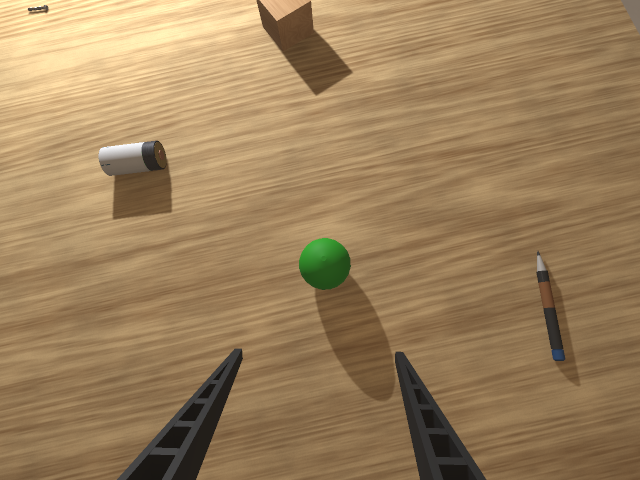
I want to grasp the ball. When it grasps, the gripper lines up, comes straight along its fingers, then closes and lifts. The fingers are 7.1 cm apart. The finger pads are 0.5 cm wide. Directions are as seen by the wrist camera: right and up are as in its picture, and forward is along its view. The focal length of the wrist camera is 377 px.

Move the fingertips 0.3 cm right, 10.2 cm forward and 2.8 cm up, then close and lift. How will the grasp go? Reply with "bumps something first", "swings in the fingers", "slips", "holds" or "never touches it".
never touches it
